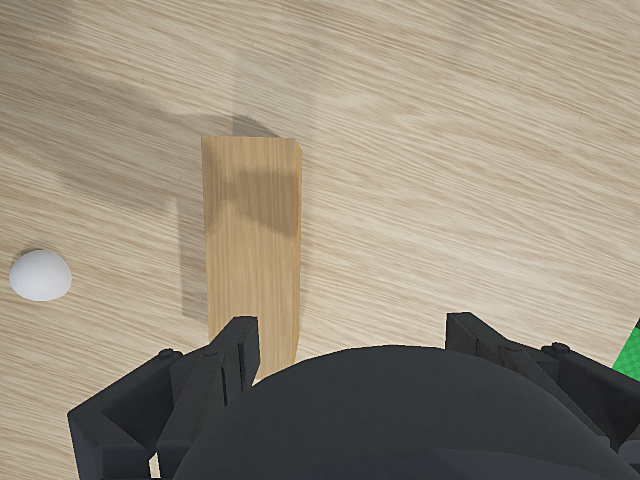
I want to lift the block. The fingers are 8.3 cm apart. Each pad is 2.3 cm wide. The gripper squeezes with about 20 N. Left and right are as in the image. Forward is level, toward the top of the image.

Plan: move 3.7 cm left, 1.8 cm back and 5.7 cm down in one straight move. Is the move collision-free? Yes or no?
Yes

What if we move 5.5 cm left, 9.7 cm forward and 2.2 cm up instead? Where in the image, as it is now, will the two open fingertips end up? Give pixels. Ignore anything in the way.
(65, 94) and (321, 85)

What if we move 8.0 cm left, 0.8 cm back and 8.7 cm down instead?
(179, 290) and (289, 287)
